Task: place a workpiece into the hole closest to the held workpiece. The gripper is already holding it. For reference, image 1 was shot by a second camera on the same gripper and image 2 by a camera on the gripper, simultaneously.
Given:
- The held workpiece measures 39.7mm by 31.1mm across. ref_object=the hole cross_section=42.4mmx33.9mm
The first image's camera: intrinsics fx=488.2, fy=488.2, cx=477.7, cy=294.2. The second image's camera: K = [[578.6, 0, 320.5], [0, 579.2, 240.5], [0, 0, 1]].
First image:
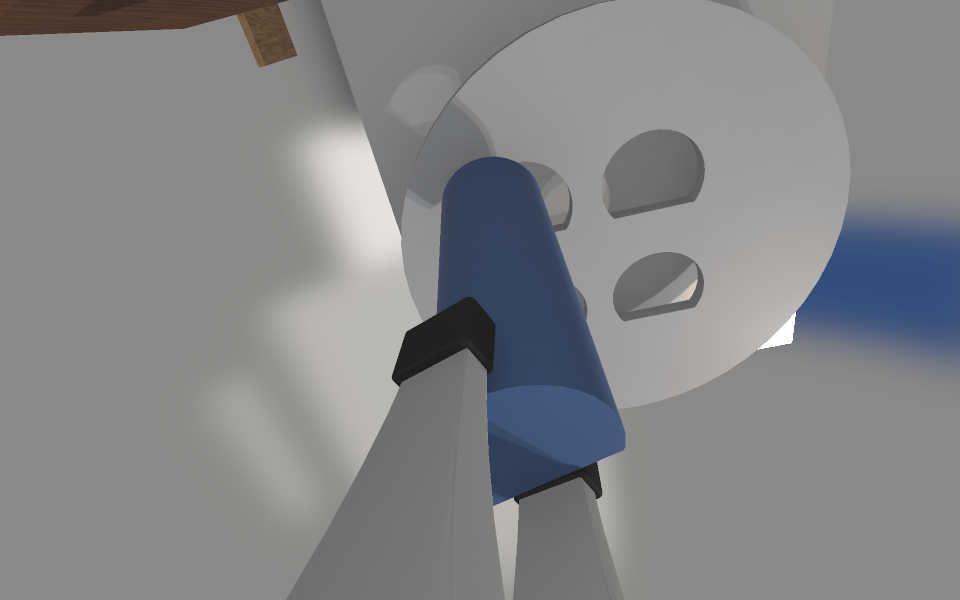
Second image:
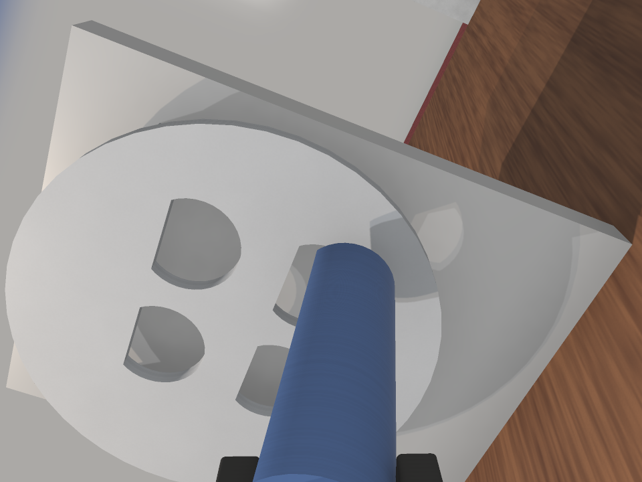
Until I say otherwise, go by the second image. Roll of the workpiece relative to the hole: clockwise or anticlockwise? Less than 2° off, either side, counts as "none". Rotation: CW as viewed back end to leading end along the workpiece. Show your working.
Across its leading end, its midline runs from (307, 286) to (384, 288)
Matched to the hole, that would run from (309, 273) to (380, 301)
So it's rolled about 22° anticlockwise
Final answer: Anticlockwise
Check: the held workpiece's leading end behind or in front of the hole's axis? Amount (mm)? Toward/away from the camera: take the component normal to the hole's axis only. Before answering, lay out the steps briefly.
The second image: leading end at (345, 287), hole at (313, 288)
The first image: leading end at (491, 205), hole at (522, 211)
Let g be the gap along the axis, d the offset away from the second image's camera, and s the offset to the right in the second image
s ≈ 13.4 mm
In the second image it looks -1.6 mm out along the axis: 0.51 g + 0.86 d - 0.04 s = -1.6
In the first image it looks -11.2 mm across the axis (right is positive): 0.96 d - 0.27 s = -11.2
Solving: g = 11.2 mm, d = -7.9 mm
Final answer: In front, 7.9 mm
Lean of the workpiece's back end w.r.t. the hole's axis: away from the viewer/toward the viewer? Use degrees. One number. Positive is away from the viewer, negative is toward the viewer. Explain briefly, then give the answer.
If it were straight, the workpiece would be seen about 31° from end-on
It's seen about 29° from end-on
Its back end leans 31 - 29 = 2° toward the viewer, so its leading end points away from the viewer
Final answer: -2
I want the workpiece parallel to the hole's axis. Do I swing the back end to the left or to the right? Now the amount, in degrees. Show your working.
Leading end at (345, 287)
50 mm back along its center line: (334, 361)
If it were straight, that would be at (346, 365)
The difference has a component of 12.6 px to the left
At about 3.06 px/mm, that's 12.6 / 3.06 = 4.1 mm
Its back end leans asin(4.1 / 50) = 5° that way, so its leading end points to the right
Final answer: Right, 5°
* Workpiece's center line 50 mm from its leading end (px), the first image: (501, 274)
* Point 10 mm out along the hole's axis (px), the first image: (525, 220)
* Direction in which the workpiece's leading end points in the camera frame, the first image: [-0.04, -0.58, 0.81]
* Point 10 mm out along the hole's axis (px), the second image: (312, 301)
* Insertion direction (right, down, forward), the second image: [0.03, -0.44, 0.90]
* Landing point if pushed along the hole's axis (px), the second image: (345, 273)
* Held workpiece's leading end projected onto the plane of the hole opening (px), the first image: (490, 195)
